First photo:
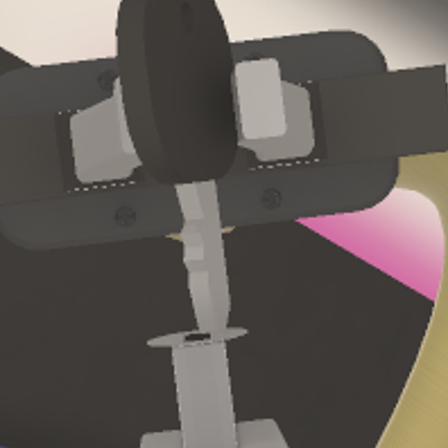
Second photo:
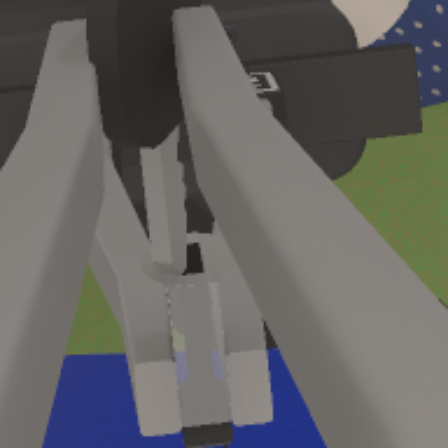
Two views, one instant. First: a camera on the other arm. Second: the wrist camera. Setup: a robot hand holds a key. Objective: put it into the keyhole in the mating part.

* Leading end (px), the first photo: [212, 331]

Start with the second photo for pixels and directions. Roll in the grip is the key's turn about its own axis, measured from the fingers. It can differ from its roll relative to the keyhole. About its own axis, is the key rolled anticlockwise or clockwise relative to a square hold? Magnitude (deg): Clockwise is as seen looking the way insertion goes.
26° clockwise
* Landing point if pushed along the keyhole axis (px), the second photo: [174, 270]
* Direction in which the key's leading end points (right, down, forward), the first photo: [0.12, 0.99, 0.02]
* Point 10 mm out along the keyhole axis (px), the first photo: [187, 259]
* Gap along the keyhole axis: 0.2 mm
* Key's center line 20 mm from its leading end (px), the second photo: [159, 124]

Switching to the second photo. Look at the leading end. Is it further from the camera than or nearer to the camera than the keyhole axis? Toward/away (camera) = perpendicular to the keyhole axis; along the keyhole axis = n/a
Nearer

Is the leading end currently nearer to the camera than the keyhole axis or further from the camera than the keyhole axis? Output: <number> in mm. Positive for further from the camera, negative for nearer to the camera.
-2.4
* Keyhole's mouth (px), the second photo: [189, 258]
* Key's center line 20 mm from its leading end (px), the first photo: [193, 178]
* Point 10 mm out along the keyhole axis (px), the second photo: [182, 188]
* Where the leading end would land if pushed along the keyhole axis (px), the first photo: [213, 332]
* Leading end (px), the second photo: [174, 269]
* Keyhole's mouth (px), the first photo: [197, 337]

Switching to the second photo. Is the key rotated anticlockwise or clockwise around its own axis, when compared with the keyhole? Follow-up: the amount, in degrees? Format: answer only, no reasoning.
26° clockwise

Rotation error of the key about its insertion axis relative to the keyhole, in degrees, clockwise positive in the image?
+26
